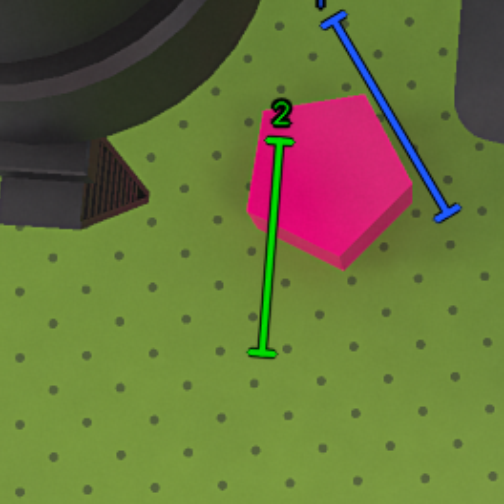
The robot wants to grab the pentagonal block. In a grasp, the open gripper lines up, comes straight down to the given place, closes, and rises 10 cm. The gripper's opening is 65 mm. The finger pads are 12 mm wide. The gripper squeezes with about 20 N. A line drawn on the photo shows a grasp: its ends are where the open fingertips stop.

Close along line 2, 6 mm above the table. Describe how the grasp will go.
A finger hits the pentagonal block on the way in.
